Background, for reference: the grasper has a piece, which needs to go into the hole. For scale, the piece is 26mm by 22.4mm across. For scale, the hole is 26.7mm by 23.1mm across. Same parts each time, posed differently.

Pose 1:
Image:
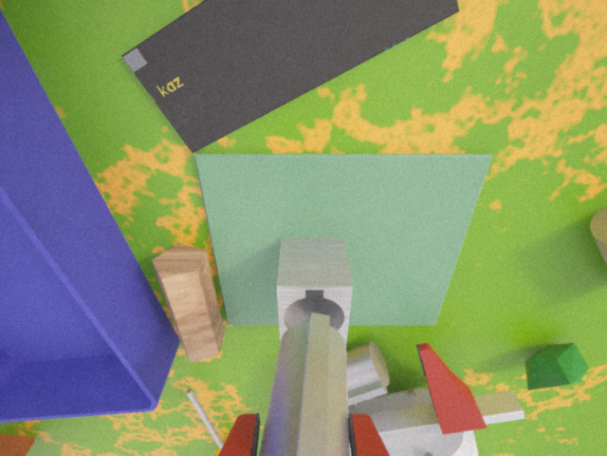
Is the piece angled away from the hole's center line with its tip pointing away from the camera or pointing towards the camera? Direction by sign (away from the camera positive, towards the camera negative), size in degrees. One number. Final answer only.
7

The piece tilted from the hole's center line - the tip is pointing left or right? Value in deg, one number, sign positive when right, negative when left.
5

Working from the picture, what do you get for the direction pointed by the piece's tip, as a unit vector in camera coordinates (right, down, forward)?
[0.09, -0.47, 0.88]

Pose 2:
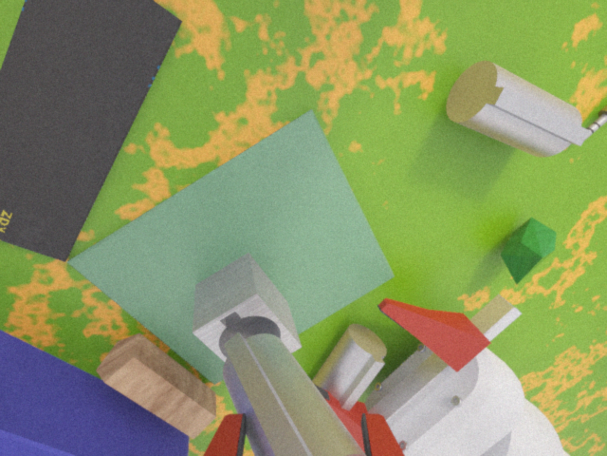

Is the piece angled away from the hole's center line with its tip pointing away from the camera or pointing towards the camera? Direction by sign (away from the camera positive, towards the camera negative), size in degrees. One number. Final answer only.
7

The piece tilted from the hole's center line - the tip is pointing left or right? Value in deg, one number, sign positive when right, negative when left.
-14

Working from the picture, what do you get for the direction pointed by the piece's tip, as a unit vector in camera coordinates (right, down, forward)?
[-0.47, -0.28, 0.84]

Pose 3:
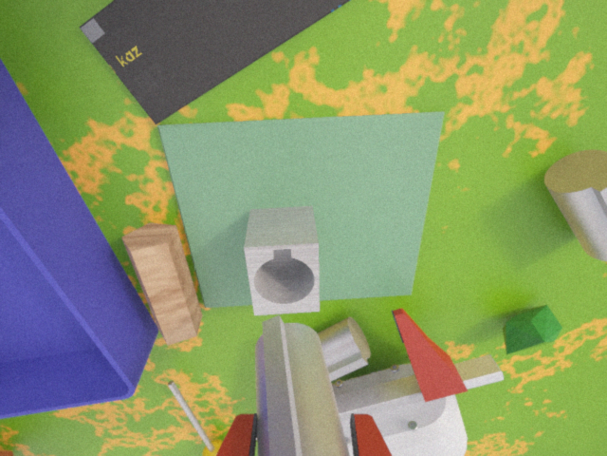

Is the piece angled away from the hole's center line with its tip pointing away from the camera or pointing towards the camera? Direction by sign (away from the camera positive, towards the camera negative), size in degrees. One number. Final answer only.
5

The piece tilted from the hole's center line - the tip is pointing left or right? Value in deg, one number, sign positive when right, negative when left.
-5

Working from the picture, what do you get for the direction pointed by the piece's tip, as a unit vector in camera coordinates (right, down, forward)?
[-0.15, -0.45, 0.88]

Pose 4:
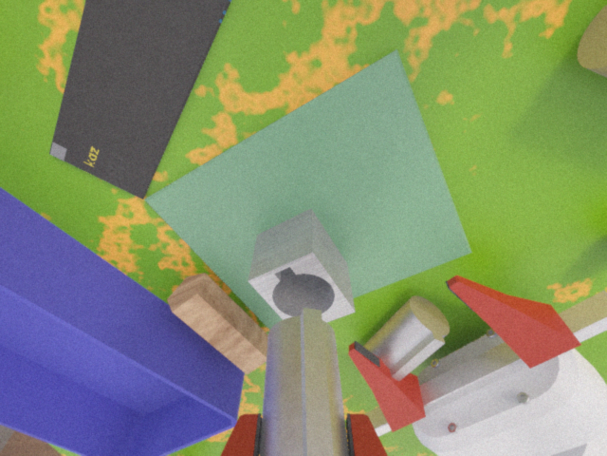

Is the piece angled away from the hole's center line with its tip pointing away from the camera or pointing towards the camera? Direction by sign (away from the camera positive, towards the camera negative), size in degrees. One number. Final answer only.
-2

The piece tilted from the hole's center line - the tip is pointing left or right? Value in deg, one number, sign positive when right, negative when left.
-1

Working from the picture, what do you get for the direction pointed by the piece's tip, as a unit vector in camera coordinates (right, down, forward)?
[-0.02, -0.59, 0.81]

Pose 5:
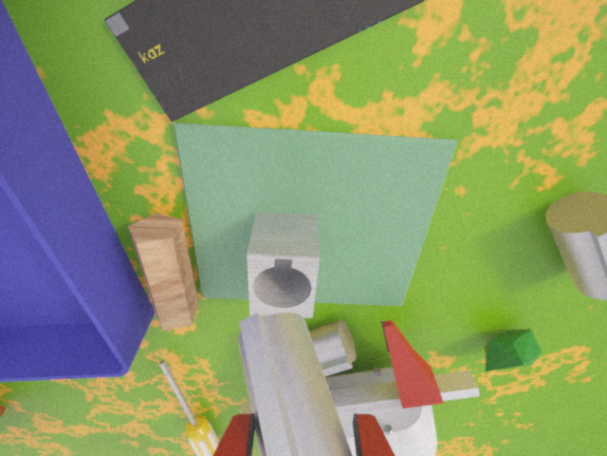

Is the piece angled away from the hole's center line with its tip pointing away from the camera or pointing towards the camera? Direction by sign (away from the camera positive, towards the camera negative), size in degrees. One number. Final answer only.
-9

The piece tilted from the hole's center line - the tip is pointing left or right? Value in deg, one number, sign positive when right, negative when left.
-19

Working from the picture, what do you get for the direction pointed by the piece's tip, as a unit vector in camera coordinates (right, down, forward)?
[-0.31, -0.68, 0.66]

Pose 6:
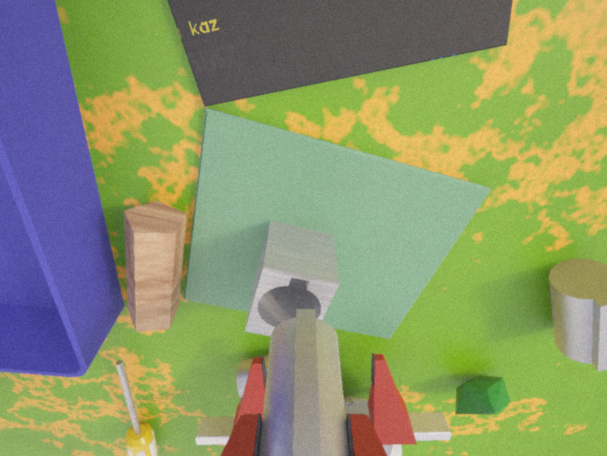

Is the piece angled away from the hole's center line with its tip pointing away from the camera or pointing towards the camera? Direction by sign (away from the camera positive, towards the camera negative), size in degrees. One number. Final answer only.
0

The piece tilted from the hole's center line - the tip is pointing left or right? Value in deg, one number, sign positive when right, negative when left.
0

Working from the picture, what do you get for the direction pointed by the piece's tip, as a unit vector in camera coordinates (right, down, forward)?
[0.00, -0.56, 0.83]

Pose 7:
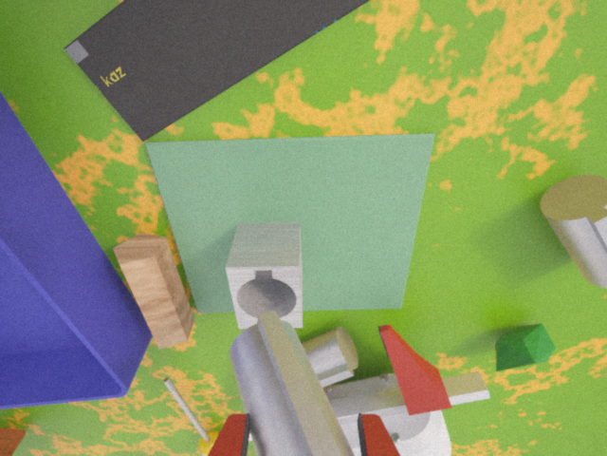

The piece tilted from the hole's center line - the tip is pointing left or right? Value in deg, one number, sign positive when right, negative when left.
-23

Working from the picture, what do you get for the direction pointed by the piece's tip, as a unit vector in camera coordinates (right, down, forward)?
[-0.39, -0.53, 0.75]

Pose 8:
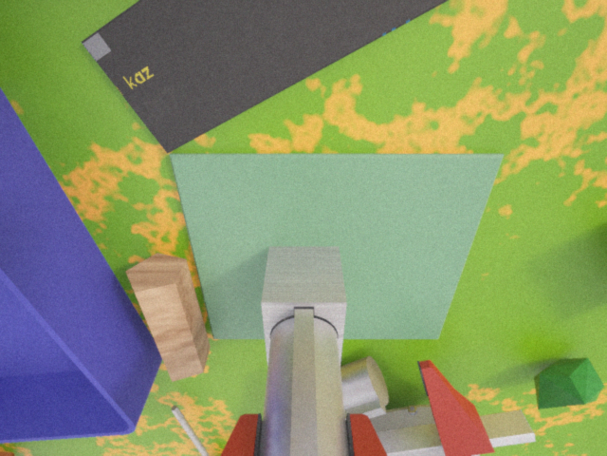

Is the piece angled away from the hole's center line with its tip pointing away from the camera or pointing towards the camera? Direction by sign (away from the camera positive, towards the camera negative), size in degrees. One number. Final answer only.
0

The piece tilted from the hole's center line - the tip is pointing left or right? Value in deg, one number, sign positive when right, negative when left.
0

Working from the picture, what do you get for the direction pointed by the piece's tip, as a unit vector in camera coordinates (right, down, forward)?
[0.00, -0.56, 0.83]
